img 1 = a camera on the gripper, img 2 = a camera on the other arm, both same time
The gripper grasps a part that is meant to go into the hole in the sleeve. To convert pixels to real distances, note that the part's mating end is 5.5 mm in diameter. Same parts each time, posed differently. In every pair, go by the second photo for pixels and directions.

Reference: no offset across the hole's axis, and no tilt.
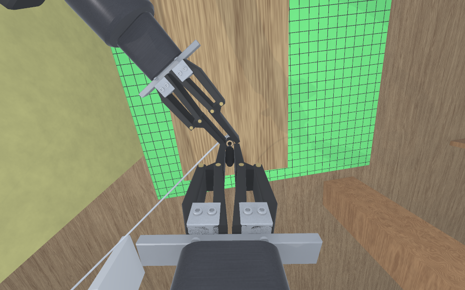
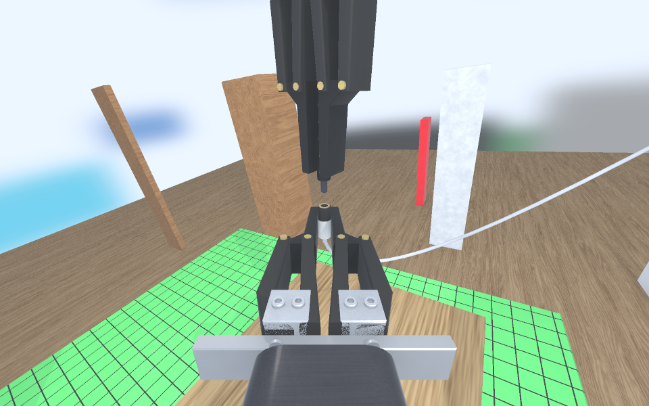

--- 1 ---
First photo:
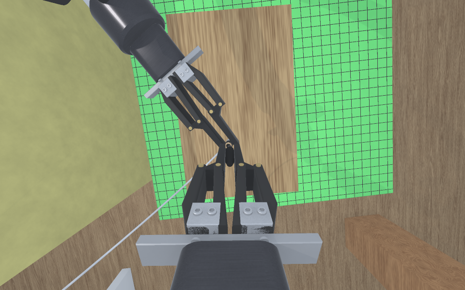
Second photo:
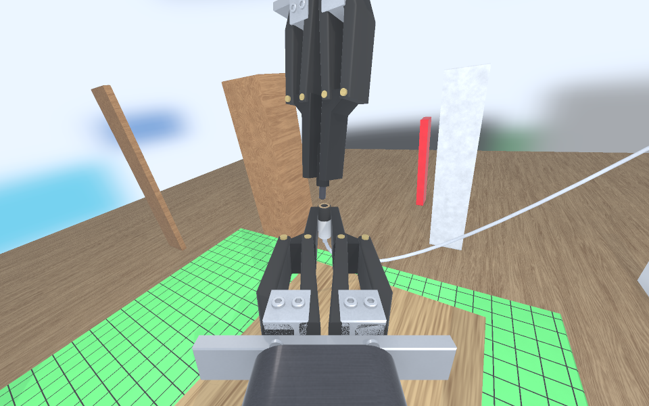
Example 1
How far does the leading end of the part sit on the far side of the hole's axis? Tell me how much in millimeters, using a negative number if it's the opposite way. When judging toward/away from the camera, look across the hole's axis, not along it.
+1.7

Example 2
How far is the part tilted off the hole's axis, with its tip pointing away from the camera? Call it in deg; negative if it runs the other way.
-11

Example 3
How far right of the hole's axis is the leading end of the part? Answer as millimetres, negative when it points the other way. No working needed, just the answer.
-1.6
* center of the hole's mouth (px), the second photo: [324, 205]

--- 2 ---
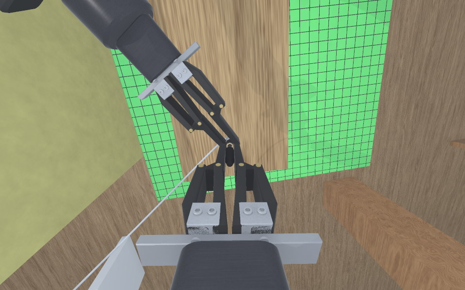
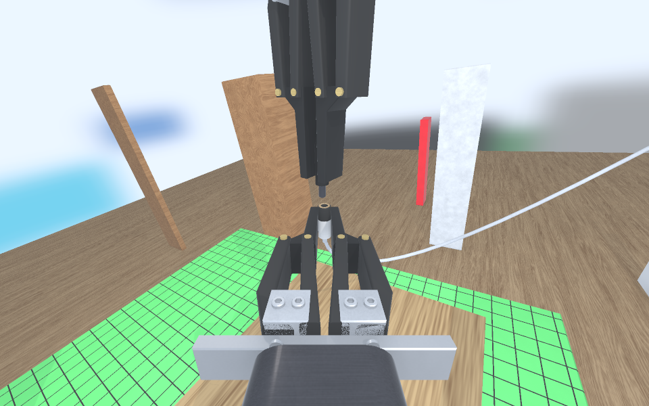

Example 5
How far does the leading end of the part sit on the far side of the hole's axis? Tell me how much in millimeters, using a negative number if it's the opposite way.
-1.8

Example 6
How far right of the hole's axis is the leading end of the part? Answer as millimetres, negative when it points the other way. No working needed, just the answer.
-1.4
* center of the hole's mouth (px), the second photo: [324, 205]

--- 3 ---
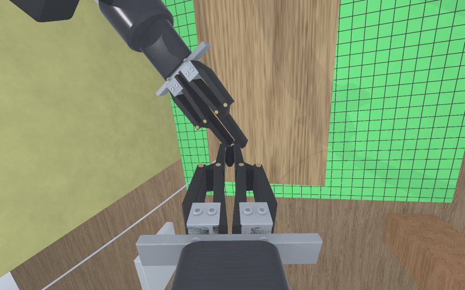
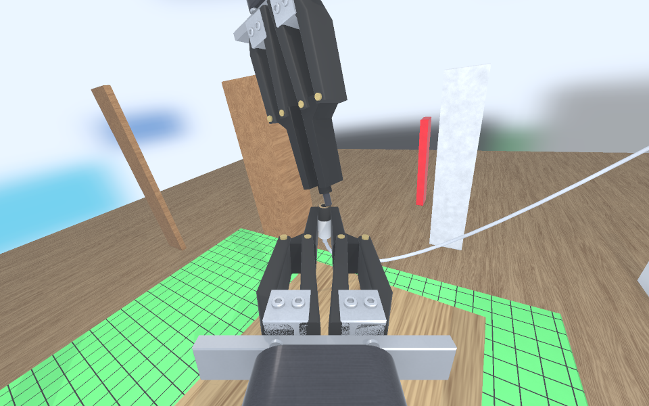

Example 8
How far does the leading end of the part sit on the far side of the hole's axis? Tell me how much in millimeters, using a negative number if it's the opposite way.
-3.2

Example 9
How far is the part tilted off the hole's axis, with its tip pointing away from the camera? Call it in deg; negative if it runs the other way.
-13

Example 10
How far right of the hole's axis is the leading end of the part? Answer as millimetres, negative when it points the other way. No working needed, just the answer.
+3.8
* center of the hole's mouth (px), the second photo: [324, 205]
